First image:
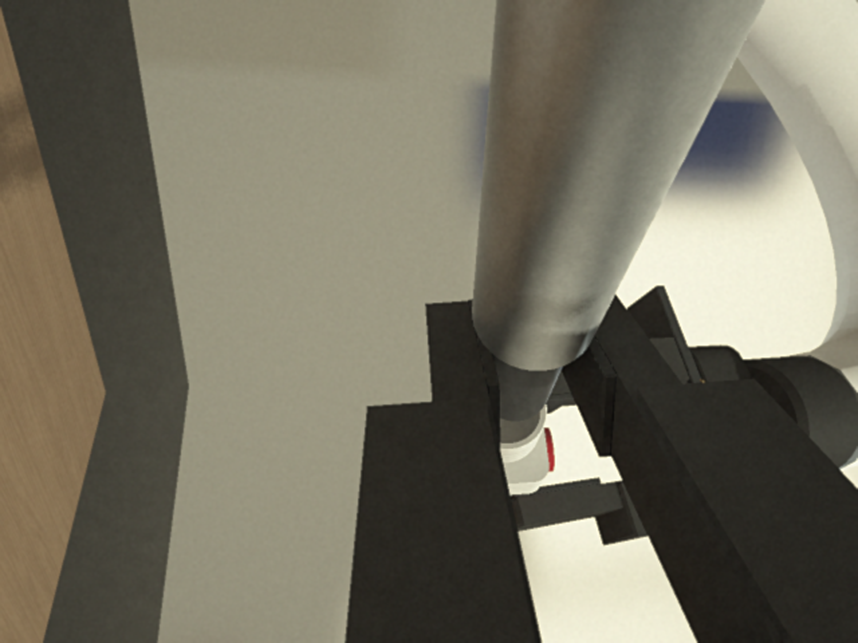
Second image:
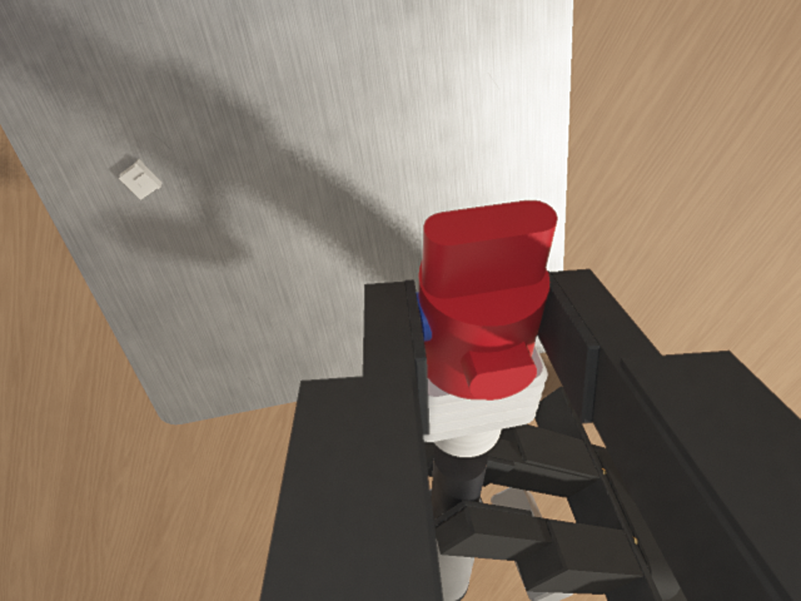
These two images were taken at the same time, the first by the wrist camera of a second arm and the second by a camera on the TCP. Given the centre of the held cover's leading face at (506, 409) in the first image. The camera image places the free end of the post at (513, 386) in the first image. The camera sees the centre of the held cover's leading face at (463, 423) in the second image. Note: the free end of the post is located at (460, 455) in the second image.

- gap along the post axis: 22.8 mm
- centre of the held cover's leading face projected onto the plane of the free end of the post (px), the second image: (459, 456)
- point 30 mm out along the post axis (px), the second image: (466, 411)
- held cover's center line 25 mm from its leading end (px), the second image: (469, 380)
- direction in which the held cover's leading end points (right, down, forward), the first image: [-0.03, -0.42, -0.91]
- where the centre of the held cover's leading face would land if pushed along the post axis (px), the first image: (513, 384)
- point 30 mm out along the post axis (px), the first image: (504, 418)
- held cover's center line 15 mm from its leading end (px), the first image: (502, 423)

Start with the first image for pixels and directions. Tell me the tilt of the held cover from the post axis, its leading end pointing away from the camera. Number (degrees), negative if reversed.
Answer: 0
